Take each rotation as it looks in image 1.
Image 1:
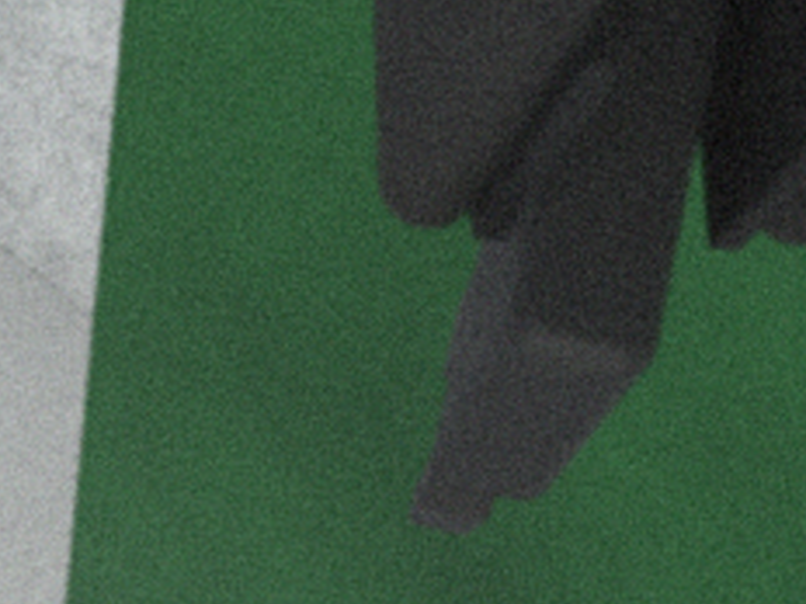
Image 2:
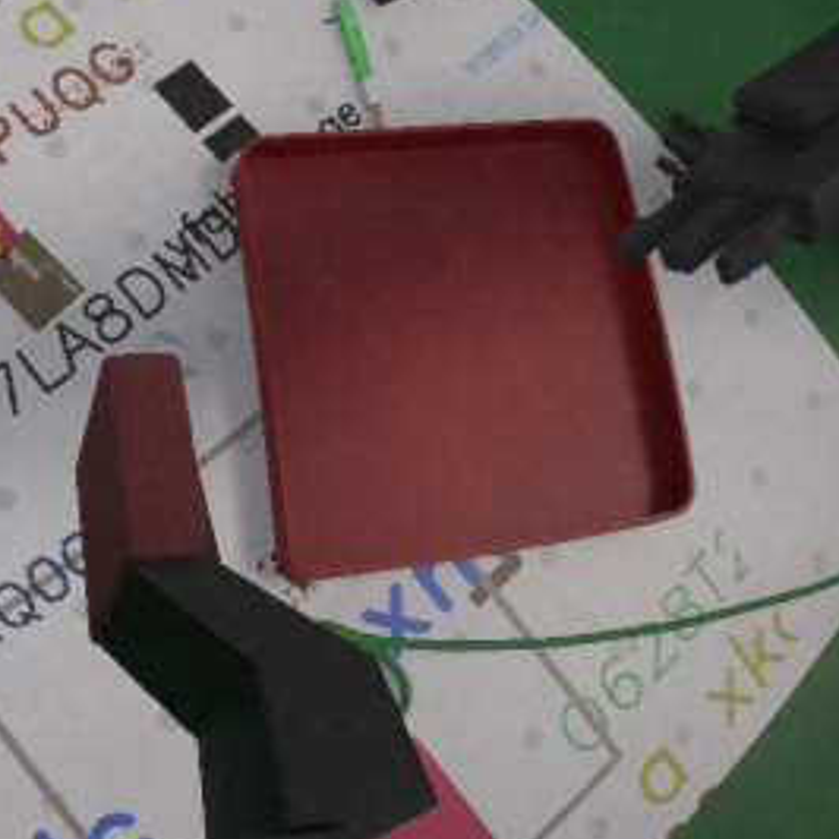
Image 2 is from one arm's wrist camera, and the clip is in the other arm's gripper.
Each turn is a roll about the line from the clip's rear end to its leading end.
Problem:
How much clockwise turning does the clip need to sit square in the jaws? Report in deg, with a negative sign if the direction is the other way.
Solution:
-14
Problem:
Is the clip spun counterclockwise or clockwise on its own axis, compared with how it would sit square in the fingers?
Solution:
Clockwise
